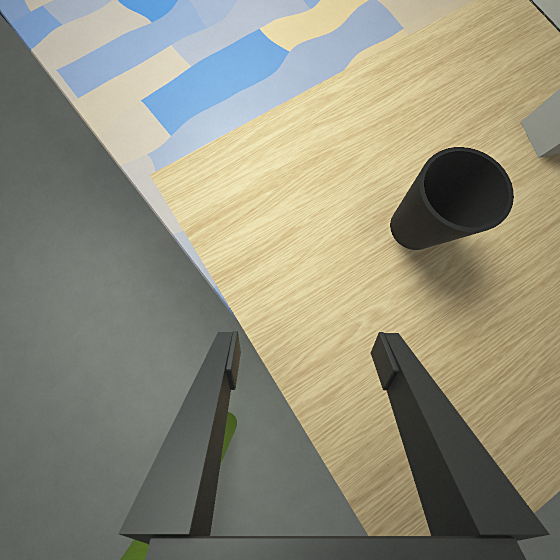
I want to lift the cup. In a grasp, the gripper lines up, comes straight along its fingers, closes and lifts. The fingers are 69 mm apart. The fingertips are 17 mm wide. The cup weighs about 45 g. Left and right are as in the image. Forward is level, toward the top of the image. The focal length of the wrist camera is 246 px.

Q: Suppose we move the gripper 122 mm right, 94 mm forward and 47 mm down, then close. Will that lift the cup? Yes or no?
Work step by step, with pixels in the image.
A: Open fingertips: (409, 213) and (497, 214)
Their height above the table: 55 mm
Way in: clear.
The fingers overlap it by 26 mm from their tips.
Width at the pads: 63 mm
Once gripped, the pads press on it about 20° from head-on.
Weight: about 45 g
Center of mass: (434, 212)
The pads can hold that.
Answer: Yes
